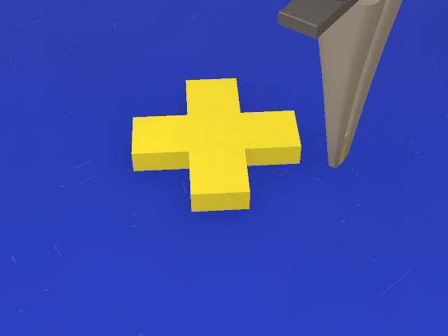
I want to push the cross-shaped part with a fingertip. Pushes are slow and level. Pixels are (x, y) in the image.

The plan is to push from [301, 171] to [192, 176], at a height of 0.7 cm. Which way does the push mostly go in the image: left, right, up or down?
left

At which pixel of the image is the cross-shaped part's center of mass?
[215, 140]

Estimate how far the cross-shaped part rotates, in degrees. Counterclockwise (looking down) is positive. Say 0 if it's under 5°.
-33
